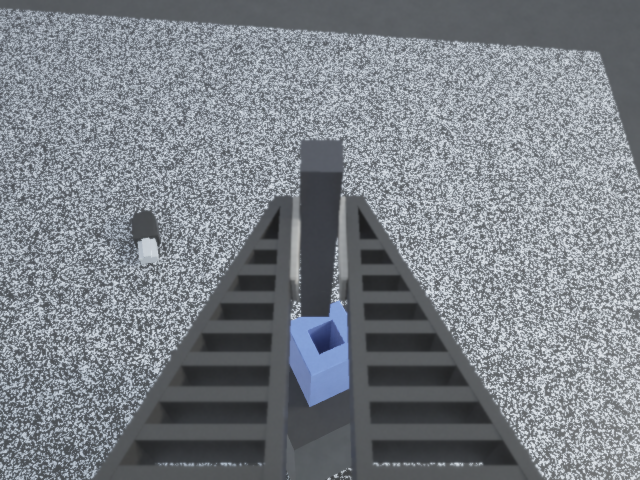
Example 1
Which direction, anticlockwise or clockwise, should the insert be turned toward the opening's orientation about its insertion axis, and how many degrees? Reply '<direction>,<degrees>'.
anticlockwise,26

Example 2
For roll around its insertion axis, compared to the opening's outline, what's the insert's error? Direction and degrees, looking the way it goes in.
Clockwise 26°

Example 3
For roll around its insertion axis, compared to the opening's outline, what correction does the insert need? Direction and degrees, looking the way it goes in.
Counterclockwise 26°

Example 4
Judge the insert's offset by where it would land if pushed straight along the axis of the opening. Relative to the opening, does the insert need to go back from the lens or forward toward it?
Back from the lens, 2.0 mm.

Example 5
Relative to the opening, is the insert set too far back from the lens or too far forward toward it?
Too far forward toward the lens, 2.0 mm.

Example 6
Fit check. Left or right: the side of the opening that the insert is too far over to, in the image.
Left

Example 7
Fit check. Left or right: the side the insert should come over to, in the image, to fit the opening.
Right
